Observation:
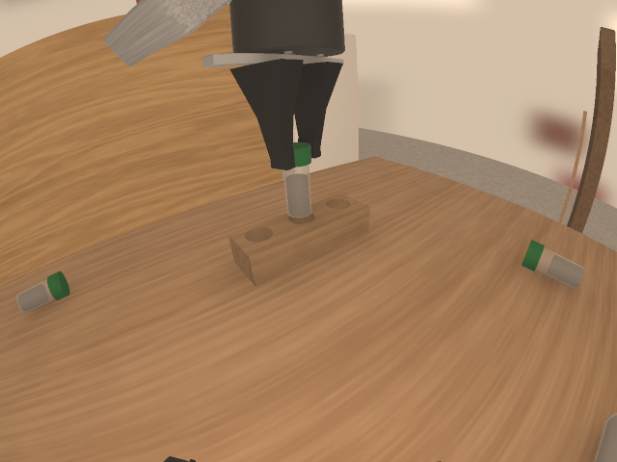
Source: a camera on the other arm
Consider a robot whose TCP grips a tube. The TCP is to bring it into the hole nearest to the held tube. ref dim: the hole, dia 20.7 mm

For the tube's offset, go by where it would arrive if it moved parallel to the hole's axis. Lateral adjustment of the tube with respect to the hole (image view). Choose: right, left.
Right
